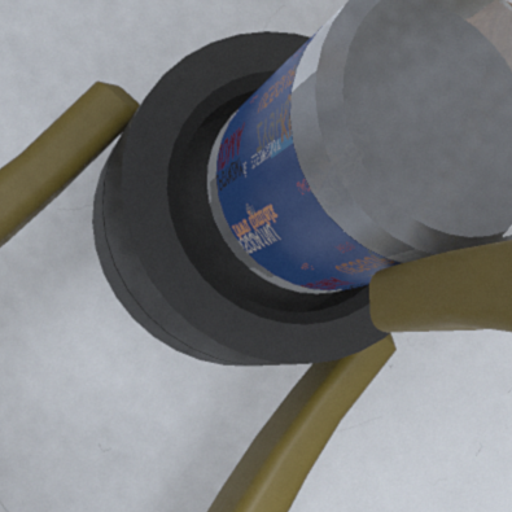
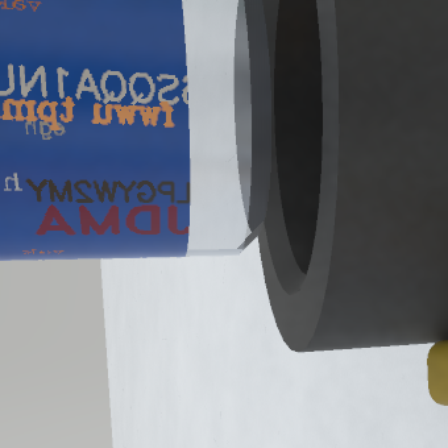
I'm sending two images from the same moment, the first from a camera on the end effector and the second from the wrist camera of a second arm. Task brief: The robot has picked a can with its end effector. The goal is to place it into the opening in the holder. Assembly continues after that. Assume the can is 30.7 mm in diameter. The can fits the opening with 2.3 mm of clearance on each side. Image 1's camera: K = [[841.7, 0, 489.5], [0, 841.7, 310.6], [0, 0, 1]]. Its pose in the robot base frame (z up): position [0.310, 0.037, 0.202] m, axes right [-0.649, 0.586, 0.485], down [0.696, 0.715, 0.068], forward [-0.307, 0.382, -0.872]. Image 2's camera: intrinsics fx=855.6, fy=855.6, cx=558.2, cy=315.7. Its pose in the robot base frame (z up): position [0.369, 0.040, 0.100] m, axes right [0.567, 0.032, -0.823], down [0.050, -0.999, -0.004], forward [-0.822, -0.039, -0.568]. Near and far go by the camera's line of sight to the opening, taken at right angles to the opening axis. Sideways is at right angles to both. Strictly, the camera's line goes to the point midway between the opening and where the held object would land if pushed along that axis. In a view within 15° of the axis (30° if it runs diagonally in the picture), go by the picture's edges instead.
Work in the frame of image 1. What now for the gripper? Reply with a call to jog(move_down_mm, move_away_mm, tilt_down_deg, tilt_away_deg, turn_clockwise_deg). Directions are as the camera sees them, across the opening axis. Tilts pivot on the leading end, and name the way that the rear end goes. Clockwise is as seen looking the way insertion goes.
jog(0.0, 0.0, 0, 0, 0)
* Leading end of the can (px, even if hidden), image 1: (308, 193)
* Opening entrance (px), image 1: (301, 197)
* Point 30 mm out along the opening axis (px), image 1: (382, 153)
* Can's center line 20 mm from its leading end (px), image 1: (360, 164)
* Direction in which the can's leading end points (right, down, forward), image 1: [-0.53, 0.07, 0.85]
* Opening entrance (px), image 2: (282, 109)
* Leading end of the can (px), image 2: (250, 107)
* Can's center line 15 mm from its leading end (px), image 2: (85, 98)
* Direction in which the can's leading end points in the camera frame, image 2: [0.89, -0.05, 0.45]
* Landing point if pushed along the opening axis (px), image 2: (282, 109)
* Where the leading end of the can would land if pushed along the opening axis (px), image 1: (301, 197)
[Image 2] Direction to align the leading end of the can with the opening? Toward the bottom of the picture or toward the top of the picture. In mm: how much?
0.0 mm
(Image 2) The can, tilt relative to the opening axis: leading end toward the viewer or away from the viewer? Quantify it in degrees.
0°
